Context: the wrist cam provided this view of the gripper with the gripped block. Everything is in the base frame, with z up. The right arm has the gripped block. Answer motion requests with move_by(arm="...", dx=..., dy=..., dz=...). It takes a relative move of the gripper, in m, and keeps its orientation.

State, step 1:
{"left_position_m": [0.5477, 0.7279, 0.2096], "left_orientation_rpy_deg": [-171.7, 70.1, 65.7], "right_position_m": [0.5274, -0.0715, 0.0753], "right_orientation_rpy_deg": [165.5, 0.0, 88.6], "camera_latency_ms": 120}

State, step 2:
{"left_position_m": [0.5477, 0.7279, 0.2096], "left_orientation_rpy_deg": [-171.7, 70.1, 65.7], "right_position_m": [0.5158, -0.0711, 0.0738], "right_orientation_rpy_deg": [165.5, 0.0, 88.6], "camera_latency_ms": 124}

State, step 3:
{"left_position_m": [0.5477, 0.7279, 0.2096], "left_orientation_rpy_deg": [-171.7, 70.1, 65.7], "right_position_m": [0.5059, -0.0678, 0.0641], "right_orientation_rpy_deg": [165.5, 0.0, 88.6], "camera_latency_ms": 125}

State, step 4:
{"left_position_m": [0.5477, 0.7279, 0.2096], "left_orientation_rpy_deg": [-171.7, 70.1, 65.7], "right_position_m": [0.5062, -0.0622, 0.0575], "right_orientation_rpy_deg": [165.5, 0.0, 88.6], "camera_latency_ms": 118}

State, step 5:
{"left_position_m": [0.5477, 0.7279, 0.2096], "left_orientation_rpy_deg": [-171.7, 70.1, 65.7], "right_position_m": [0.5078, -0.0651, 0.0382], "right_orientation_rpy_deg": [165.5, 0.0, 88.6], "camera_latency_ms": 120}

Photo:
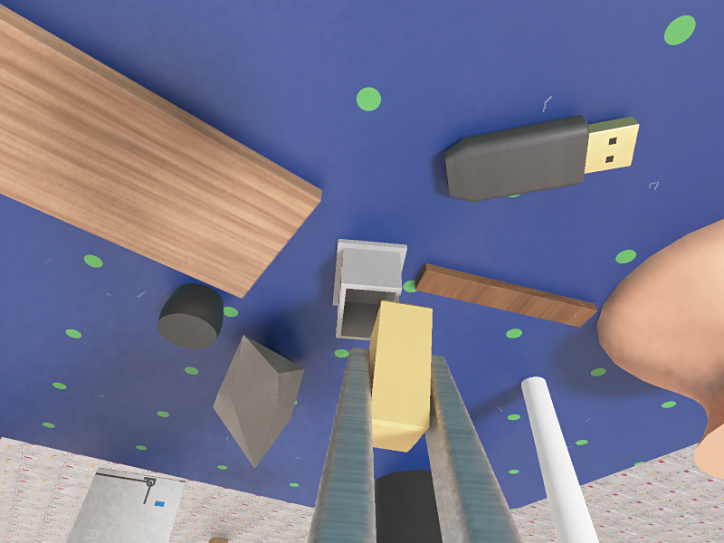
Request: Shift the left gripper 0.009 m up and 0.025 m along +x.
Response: move_by(arm="left", dx=0.0250, dy=0.0000, dz=0.0090)
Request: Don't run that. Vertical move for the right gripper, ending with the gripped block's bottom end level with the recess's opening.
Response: move_by(arm="right", dx=0.0000, dy=0.0000, dz=-0.0065)
